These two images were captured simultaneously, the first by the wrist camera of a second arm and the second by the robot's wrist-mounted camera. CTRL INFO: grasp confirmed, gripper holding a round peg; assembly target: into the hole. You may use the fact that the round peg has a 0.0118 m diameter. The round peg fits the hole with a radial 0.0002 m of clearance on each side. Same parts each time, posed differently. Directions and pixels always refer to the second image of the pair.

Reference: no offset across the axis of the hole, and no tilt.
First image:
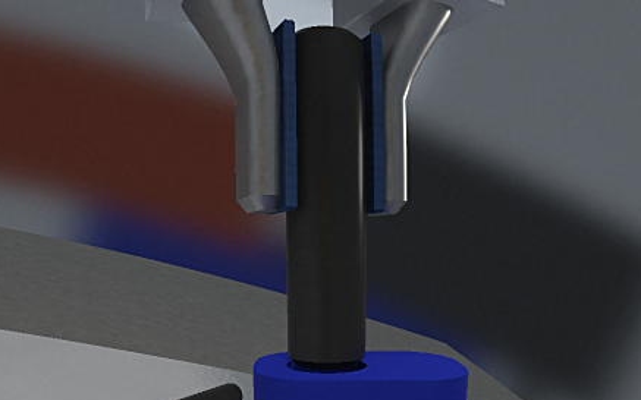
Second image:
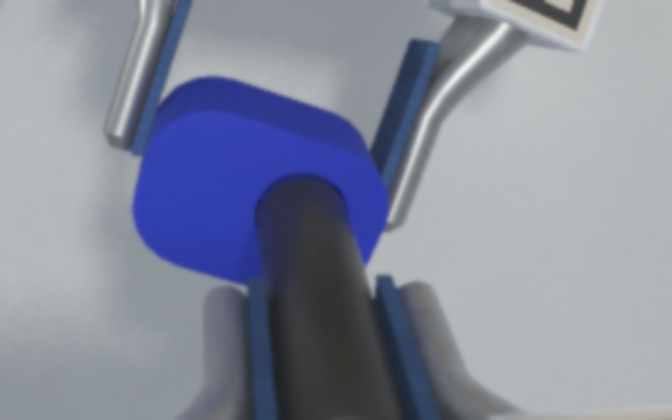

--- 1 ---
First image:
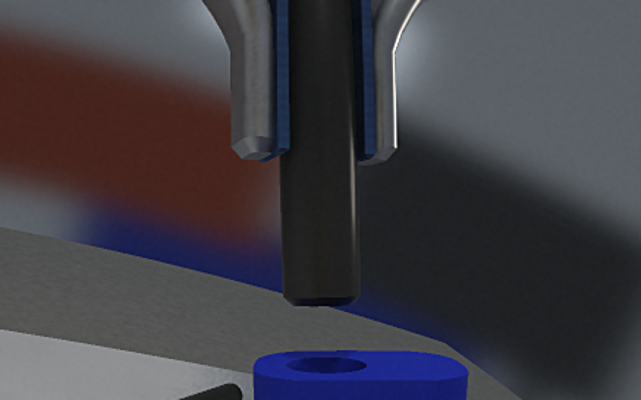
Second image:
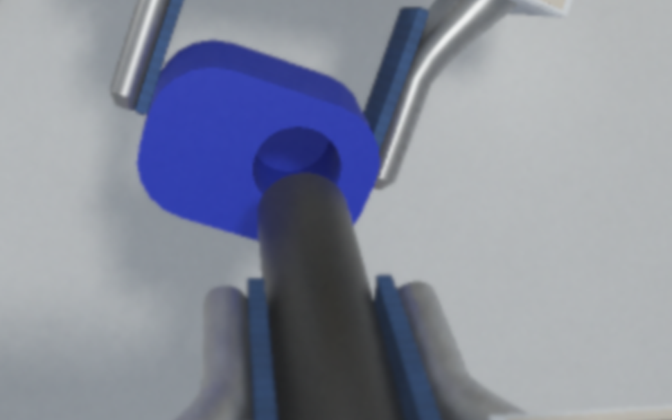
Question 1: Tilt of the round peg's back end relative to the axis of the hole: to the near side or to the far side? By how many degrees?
Far side, 2°

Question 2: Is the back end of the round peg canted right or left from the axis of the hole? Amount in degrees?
0°
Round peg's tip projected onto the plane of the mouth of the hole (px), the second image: [296, 183]

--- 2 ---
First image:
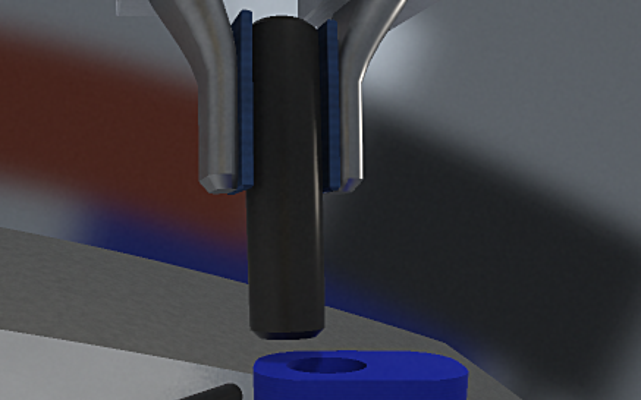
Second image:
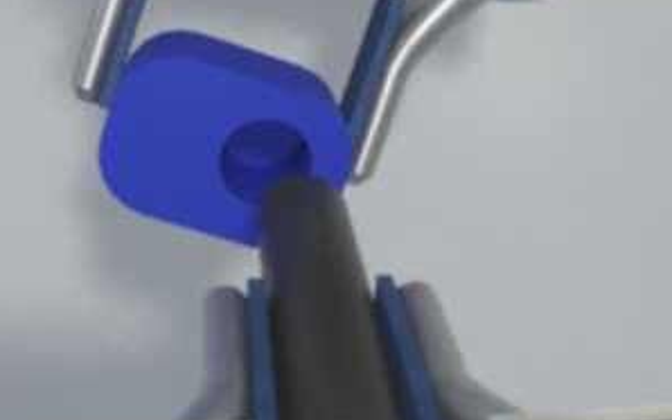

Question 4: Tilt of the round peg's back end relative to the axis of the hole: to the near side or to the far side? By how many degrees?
Far side, 2°
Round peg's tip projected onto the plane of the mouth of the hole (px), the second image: [298, 199]

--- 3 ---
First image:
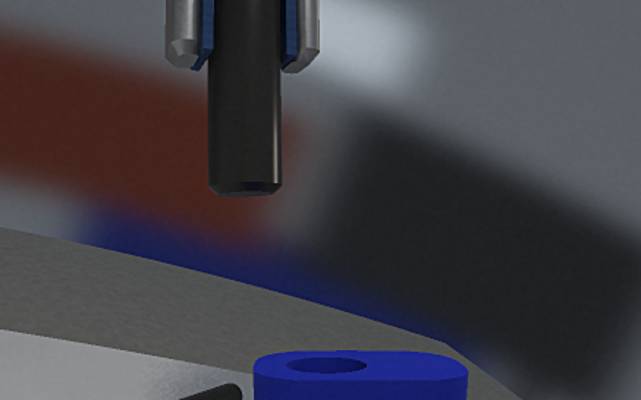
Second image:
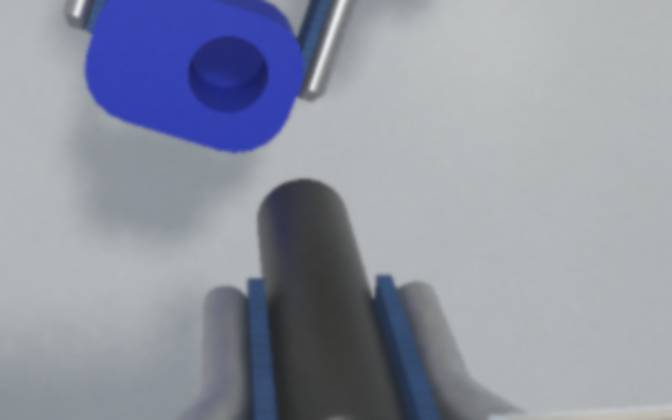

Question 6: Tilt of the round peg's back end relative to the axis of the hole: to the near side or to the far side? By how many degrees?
0°

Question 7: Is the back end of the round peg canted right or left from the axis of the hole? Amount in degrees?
0°
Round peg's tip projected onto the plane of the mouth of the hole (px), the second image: [287, 144]
